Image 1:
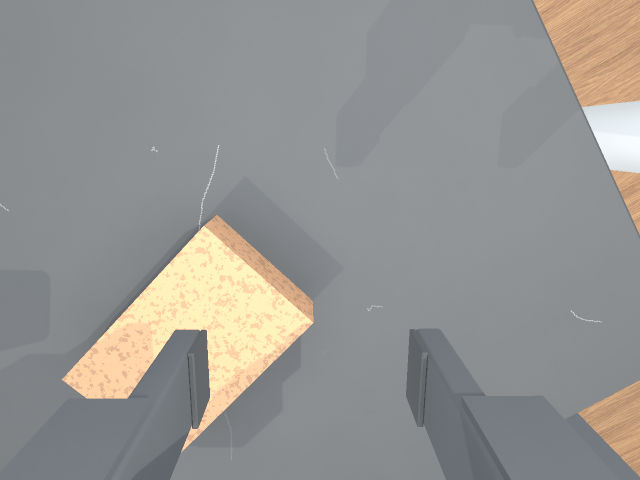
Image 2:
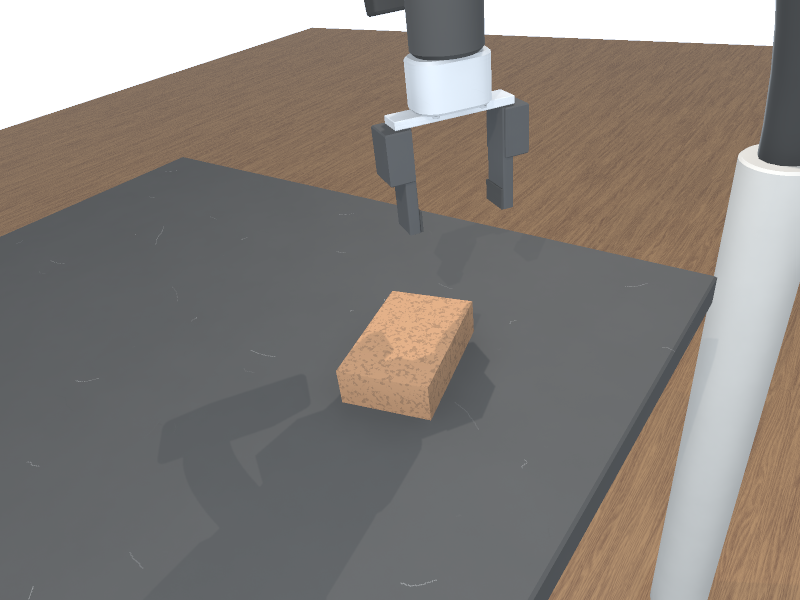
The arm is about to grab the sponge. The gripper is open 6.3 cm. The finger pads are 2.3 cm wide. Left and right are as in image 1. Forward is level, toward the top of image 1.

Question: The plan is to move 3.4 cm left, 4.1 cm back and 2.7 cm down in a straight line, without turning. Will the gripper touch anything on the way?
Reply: No.
